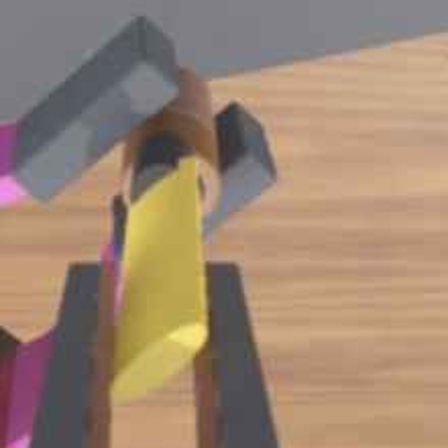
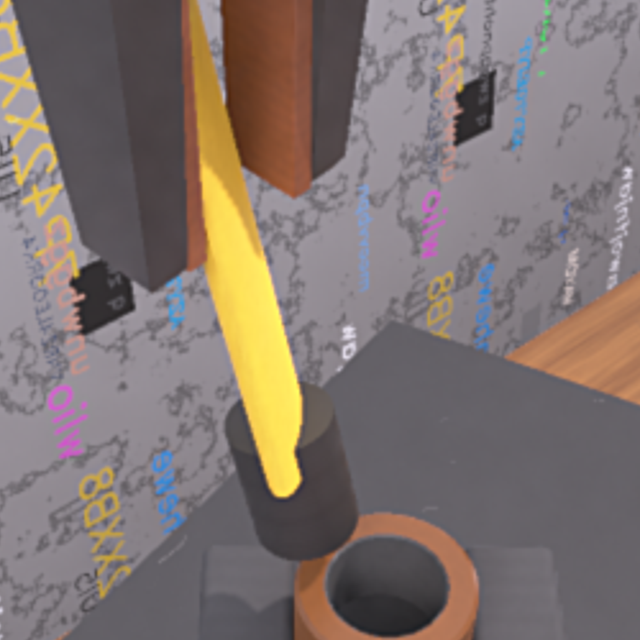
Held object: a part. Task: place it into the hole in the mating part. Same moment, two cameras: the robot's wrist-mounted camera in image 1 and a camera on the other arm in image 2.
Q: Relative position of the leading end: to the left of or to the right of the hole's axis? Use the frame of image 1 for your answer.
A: Left
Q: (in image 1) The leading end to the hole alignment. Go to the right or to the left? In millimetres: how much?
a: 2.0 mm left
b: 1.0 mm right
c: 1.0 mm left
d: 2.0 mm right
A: b
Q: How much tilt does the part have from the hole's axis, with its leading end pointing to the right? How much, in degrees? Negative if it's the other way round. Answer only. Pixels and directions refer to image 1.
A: 1
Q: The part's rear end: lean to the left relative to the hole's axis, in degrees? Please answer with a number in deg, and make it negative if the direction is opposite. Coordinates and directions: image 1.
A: 1
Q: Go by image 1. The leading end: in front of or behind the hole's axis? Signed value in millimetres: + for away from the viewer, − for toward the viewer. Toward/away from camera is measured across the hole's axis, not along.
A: -7.9
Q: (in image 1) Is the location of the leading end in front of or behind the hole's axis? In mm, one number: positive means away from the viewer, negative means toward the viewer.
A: -7.9
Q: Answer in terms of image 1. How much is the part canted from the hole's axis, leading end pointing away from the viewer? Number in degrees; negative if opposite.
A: 14
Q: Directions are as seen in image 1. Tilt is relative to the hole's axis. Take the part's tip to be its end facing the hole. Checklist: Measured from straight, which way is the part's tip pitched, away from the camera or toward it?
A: The tip is pitched 14° away from the camera.
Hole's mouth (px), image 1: (170, 190)
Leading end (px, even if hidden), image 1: (163, 158)
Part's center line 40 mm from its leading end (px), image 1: (158, 318)
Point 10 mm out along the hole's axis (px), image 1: (172, 236)
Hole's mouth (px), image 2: (386, 584)
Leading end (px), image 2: (308, 524)
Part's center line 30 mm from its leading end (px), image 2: (224, 223)
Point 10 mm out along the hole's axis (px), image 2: (393, 512)
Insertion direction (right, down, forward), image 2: [0.00, 0.61, 0.79]
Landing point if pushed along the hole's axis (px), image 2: (308, 540)
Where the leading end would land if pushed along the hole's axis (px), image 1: (163, 149)
